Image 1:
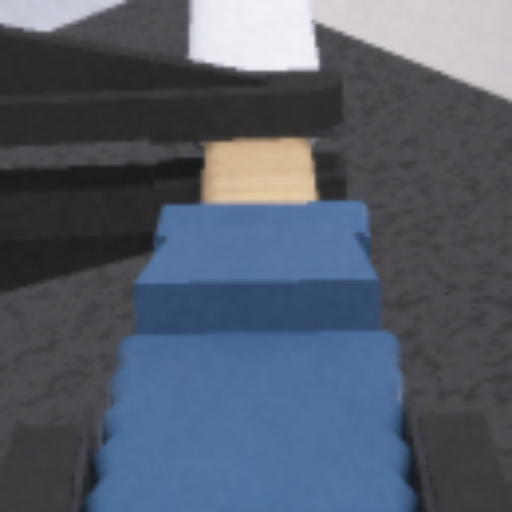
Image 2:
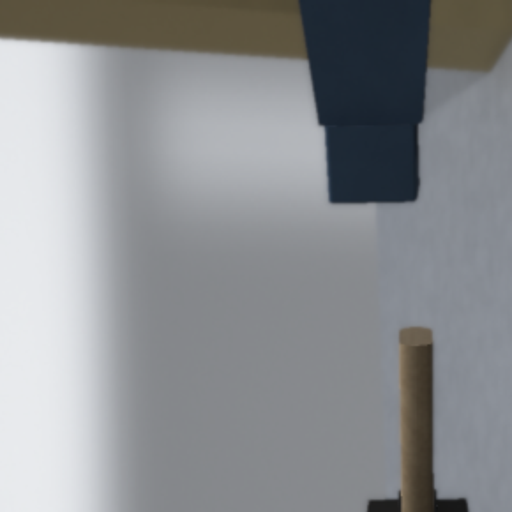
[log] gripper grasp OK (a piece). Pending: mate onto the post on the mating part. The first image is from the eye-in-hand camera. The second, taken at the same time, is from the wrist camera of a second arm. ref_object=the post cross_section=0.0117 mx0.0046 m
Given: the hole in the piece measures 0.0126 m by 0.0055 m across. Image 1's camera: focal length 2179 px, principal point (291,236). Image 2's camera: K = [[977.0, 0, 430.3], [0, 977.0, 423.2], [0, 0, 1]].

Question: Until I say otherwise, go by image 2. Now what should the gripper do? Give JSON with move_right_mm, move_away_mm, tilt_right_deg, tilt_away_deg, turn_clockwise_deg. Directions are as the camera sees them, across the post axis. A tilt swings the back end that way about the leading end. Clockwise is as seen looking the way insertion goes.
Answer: {"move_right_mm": 4.9, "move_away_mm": -0.3, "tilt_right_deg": 1, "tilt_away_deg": 2, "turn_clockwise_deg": -1}
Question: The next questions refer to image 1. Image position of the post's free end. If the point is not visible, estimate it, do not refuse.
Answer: (262,241)
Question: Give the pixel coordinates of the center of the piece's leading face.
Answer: (265,260)
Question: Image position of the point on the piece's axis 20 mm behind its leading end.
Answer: (260,343)
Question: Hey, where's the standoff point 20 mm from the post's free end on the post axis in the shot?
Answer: (266,317)
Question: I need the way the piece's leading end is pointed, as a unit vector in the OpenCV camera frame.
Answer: [0.00, -0.31, 0.95]
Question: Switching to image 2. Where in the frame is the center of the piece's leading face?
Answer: (377,194)
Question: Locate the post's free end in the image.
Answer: (415,335)
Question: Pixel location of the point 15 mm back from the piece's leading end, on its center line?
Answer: (371,72)
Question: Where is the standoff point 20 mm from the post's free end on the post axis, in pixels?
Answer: (414,185)
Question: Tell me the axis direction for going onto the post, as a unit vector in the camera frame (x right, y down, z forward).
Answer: [0.01, 0.95, 0.31]
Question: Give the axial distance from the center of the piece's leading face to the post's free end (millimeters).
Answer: 18.8
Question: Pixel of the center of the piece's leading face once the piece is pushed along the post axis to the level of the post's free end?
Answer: (380,335)
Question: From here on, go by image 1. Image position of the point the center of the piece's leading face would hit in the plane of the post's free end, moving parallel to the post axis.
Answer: (261,194)
